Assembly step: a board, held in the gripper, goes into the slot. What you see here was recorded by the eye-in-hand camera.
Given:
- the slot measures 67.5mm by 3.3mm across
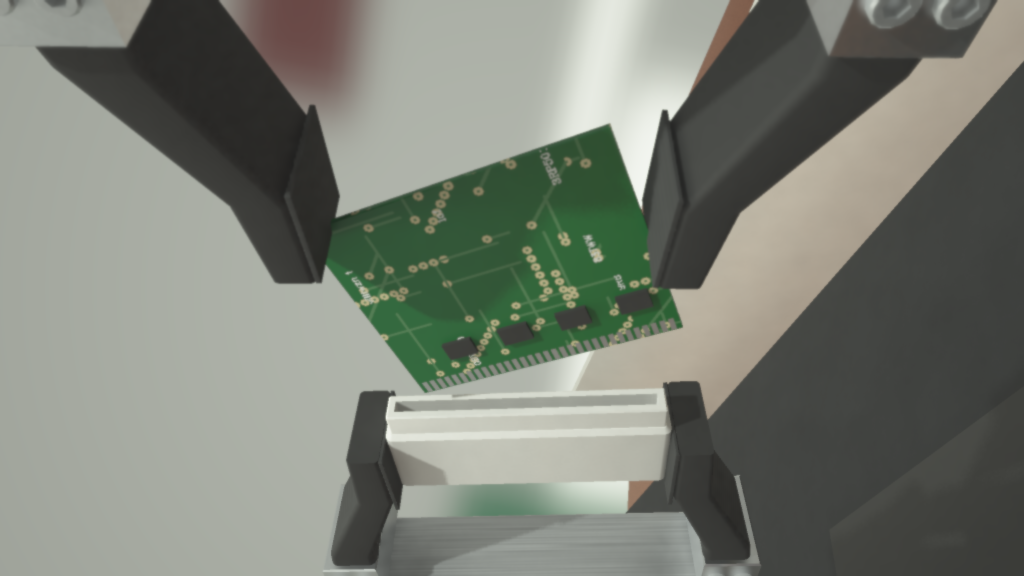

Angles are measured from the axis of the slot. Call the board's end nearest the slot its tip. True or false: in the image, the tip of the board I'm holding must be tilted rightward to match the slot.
False
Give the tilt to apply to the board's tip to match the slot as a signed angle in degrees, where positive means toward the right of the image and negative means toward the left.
-18°
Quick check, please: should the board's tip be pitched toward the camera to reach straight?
No
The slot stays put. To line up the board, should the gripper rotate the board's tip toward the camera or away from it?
Rotate the tip 3° away from the camera.
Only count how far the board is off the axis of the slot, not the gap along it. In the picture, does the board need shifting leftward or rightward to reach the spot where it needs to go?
It needs shifting leftward.
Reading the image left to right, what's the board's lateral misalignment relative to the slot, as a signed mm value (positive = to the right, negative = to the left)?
+6 mm
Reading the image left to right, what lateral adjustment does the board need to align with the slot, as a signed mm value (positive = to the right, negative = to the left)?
-6 mm
